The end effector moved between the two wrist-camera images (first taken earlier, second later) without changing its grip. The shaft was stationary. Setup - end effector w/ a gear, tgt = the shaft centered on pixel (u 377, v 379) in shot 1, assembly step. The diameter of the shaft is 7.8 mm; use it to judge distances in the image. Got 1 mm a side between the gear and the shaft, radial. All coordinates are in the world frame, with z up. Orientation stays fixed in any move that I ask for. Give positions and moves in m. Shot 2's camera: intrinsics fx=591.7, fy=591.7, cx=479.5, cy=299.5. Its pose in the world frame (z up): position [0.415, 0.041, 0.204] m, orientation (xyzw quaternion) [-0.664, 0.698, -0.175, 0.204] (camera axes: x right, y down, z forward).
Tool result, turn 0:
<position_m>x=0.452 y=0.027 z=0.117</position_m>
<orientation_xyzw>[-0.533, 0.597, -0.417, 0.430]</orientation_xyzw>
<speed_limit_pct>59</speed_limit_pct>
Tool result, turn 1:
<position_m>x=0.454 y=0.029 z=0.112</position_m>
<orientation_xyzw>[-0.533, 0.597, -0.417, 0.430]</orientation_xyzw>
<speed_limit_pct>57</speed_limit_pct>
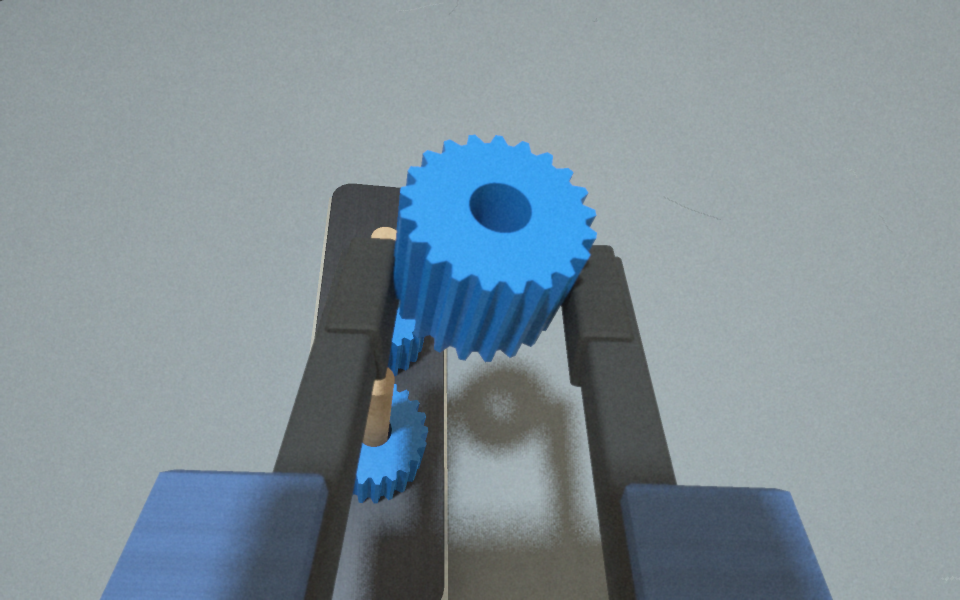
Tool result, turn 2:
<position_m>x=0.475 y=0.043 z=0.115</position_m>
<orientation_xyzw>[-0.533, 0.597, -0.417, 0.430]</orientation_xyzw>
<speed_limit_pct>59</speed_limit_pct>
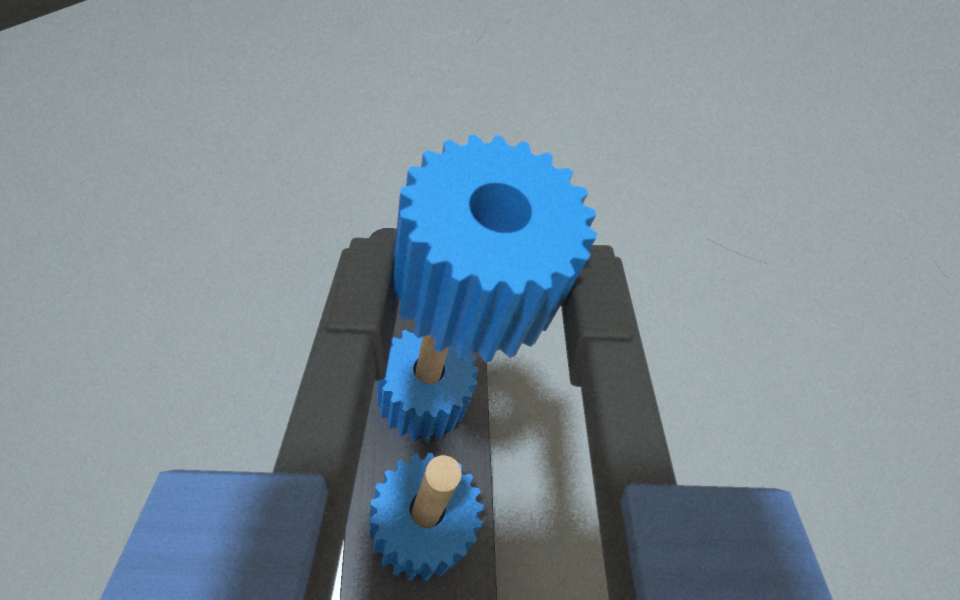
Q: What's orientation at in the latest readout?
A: [-0.533, 0.597, -0.417, 0.430]

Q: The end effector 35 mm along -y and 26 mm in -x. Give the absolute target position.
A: x=0.449 y=0.008 z=0.115
